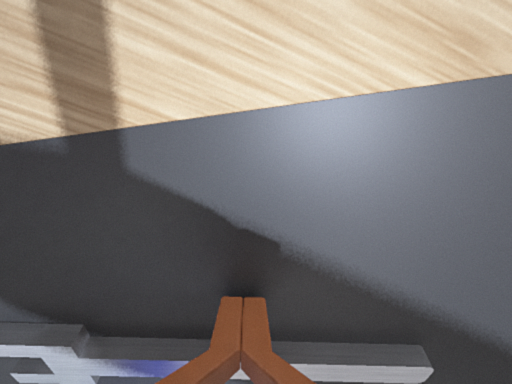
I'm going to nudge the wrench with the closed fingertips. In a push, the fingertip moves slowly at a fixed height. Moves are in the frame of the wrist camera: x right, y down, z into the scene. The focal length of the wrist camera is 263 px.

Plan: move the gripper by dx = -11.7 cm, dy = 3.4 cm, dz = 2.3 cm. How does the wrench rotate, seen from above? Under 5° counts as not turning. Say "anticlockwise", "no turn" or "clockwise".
anticlockwise
